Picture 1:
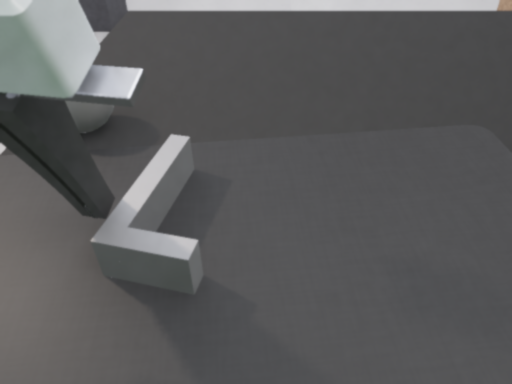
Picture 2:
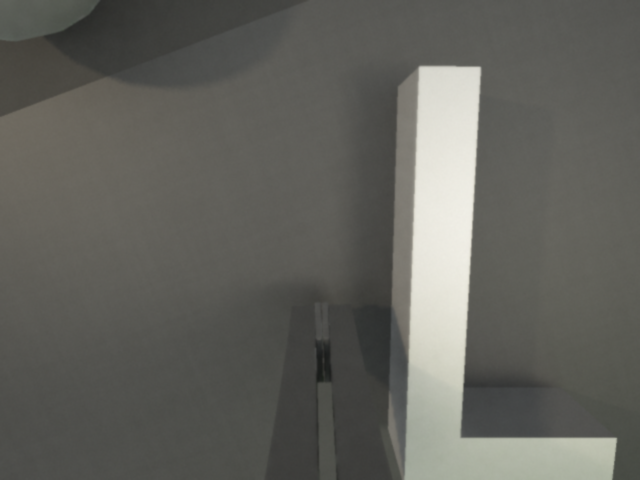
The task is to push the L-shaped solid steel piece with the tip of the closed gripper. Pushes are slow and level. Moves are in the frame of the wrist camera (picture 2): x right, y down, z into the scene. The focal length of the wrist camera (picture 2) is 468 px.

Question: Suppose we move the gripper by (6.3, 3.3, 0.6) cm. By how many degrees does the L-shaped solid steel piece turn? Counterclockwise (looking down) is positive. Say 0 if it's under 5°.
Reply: 30
